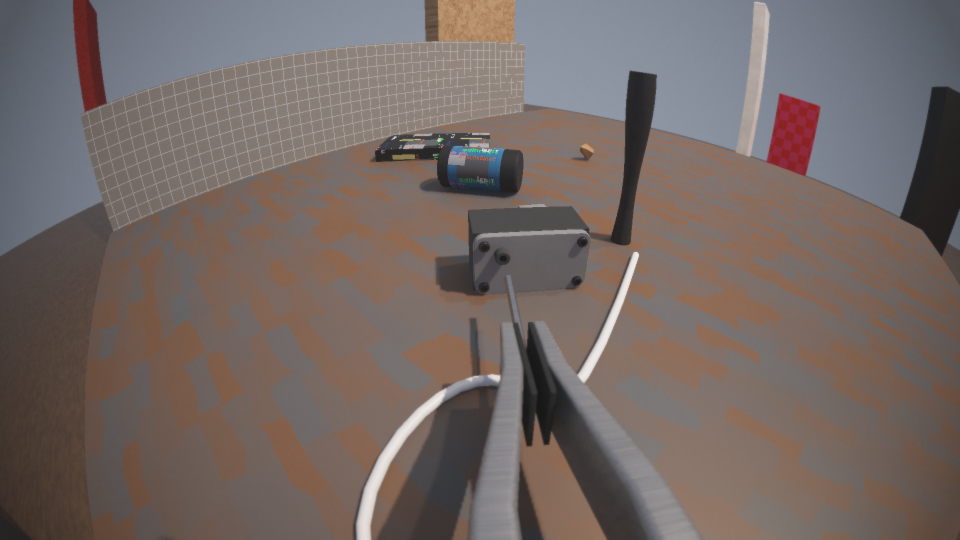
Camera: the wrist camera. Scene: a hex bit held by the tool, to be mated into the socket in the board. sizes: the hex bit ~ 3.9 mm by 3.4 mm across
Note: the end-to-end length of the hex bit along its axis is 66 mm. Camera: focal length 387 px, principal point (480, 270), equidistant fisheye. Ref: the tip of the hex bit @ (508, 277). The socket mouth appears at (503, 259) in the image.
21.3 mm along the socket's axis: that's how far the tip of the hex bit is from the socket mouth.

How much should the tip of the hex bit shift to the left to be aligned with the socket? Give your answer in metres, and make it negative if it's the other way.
-0.0004

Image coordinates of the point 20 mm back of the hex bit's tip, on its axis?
(512, 302)

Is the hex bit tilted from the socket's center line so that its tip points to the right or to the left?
right

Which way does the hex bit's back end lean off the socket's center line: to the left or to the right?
left

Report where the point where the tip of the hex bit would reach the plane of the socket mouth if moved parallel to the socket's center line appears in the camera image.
(501, 255)

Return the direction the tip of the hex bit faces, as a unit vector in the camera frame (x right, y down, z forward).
[-0.05, -0.53, 0.84]

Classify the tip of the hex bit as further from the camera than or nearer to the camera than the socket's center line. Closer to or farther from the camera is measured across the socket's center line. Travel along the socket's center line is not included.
nearer

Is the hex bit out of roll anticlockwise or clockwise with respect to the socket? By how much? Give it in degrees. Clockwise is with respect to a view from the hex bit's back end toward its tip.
Unclear from this view: probably between 10.0° clockwise and 28.0° anticlockwise. A closer look or another angle would help.

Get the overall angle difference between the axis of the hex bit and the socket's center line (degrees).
3.3
